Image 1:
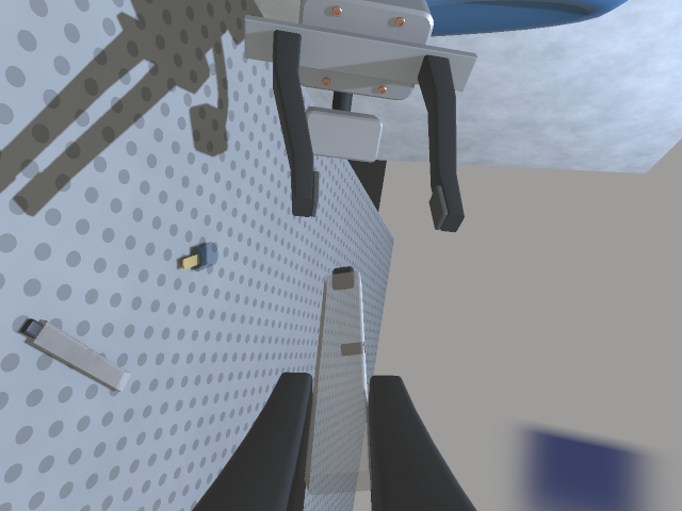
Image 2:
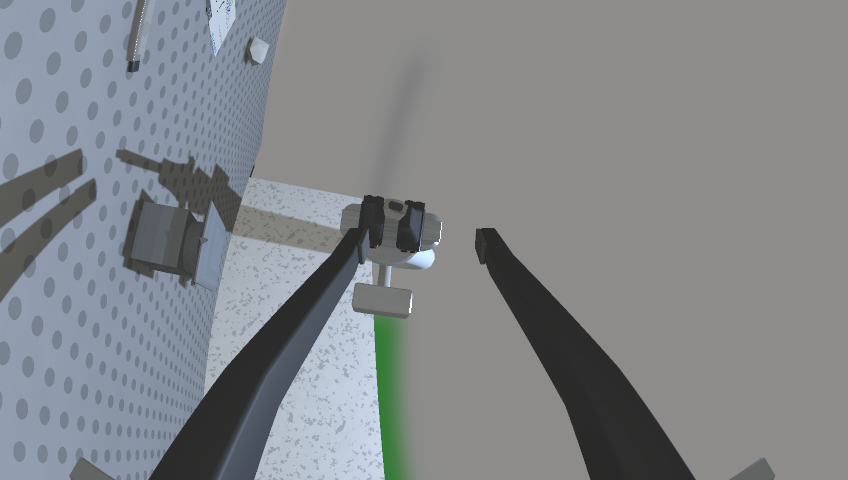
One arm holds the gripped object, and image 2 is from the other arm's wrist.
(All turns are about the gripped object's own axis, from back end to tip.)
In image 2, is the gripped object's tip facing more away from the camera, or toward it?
Toward

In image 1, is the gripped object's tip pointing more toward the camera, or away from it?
Away

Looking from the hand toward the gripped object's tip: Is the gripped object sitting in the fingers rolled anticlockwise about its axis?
Yes
